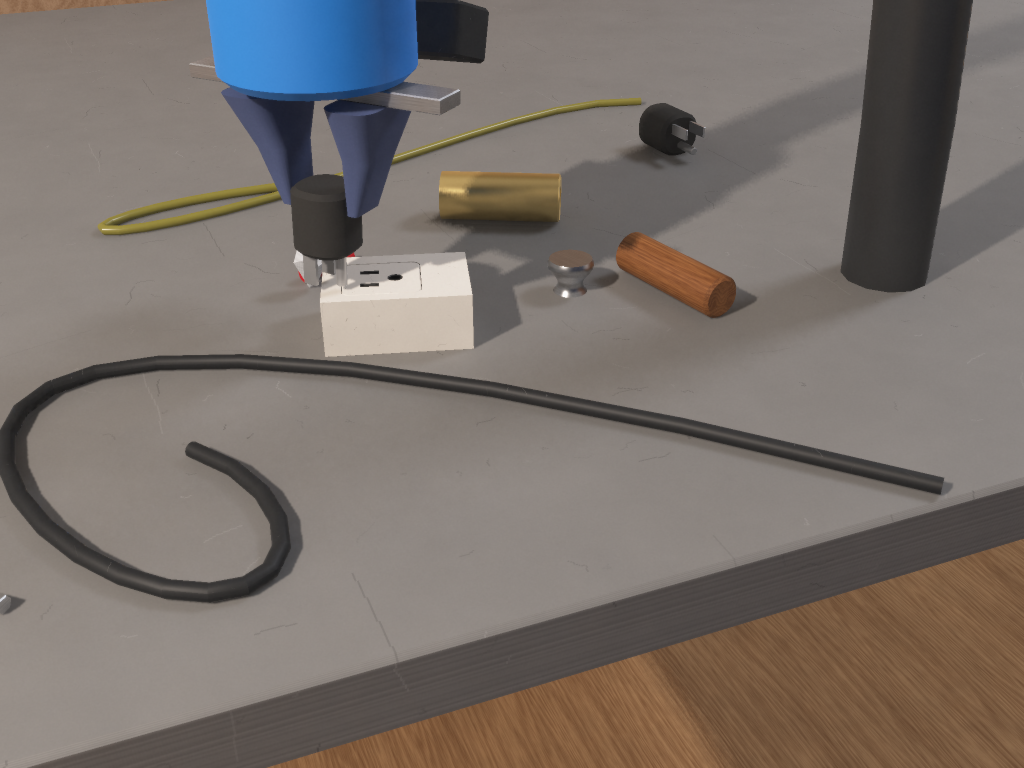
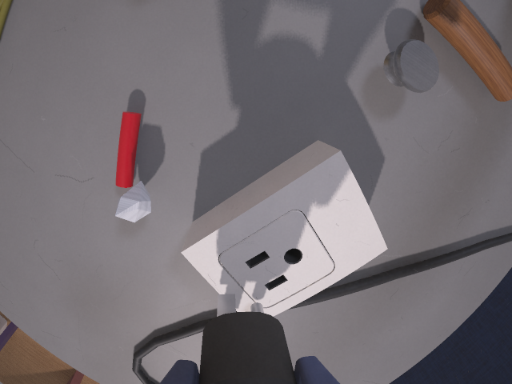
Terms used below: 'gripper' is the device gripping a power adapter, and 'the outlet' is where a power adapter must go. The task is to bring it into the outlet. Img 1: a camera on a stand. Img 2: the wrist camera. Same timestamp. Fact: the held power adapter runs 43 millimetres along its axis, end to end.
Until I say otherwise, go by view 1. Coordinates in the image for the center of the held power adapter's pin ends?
[330, 281]
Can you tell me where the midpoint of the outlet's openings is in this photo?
[381, 278]
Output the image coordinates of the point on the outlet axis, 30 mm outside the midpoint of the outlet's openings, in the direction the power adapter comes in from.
[376, 213]
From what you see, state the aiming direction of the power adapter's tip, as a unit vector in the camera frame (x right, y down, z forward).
[-0.03, 0.86, 0.50]
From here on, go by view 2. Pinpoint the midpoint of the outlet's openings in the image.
[279, 264]
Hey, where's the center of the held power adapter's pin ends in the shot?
[241, 307]
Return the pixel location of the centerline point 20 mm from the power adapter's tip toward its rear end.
[244, 346]
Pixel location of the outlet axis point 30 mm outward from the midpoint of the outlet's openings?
[293, 325]
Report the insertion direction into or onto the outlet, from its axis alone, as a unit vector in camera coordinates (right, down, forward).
[-0.05, -0.32, 0.95]
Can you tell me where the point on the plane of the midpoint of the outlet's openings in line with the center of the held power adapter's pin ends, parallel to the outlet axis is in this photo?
[241, 302]
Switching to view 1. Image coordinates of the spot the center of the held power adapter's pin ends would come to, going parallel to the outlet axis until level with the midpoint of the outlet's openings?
[331, 287]
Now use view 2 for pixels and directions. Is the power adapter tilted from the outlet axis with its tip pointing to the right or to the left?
Left
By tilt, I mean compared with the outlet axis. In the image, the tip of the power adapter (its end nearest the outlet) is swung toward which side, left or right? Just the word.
left
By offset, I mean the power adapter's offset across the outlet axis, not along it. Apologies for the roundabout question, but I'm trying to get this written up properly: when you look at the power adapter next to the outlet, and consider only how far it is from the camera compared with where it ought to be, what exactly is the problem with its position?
It's too far from the camera
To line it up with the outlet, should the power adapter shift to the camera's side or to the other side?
the camera's side
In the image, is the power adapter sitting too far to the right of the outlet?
No
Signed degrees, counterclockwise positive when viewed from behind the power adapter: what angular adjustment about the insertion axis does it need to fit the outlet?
+33
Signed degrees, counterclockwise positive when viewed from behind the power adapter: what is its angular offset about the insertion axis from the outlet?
-33
